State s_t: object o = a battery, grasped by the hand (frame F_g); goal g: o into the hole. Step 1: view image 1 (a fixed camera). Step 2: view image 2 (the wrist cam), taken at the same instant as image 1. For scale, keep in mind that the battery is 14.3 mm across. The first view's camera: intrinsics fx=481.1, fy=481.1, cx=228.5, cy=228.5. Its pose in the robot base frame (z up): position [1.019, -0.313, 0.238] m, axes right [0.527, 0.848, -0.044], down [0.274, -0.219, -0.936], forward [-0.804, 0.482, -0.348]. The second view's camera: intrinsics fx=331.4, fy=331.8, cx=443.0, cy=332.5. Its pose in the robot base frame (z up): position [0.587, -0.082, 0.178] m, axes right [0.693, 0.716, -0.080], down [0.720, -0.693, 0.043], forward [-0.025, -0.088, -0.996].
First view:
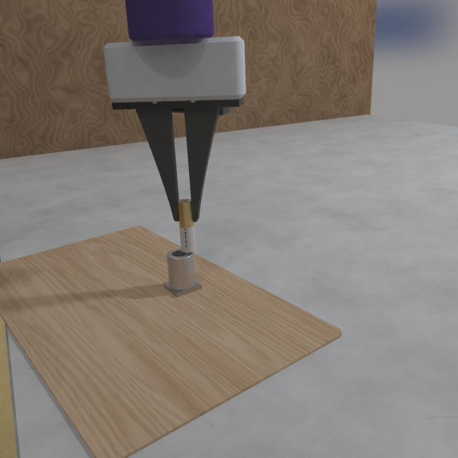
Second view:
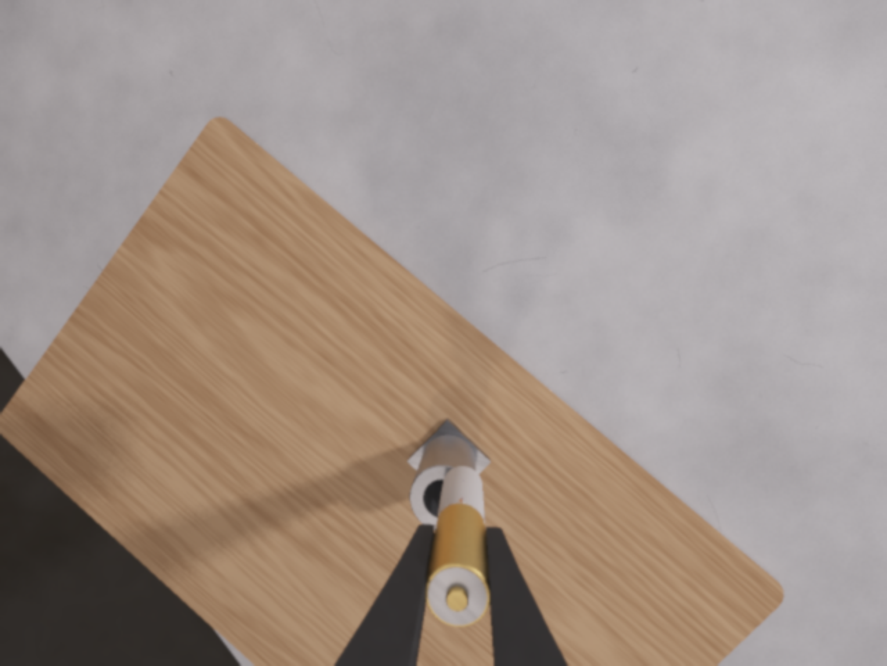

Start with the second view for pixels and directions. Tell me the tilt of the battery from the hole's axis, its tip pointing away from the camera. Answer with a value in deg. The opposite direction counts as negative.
1

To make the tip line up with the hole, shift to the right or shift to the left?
left

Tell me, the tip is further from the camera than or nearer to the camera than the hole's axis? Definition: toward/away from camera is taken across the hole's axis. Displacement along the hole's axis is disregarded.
nearer

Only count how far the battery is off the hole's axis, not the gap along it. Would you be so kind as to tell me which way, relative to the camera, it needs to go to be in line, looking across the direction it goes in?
Away from the camera
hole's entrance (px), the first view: (179, 253)
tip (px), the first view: (188, 250)
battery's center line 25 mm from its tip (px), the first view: (186, 225)
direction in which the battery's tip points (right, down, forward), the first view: [0.04, 0.94, 0.34]
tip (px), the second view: (462, 484)
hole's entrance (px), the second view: (443, 499)
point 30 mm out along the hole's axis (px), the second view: (434, 556)
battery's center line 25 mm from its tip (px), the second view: (460, 526)
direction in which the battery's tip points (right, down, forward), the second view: [0.08, -0.03, 1.00]
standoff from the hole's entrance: 1.1 mm
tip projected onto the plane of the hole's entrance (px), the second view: (462, 483)
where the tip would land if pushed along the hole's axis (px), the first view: (188, 251)
